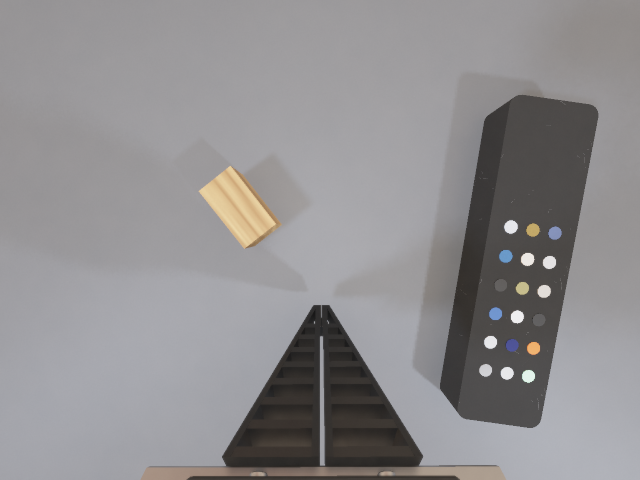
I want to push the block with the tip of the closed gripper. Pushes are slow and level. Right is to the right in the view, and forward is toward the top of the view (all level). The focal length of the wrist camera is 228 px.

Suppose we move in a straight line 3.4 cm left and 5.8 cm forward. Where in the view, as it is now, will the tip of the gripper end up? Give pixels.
[260, 209]

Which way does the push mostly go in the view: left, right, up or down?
up

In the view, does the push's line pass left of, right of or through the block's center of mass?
Right of it

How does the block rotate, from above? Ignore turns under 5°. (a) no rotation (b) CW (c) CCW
c
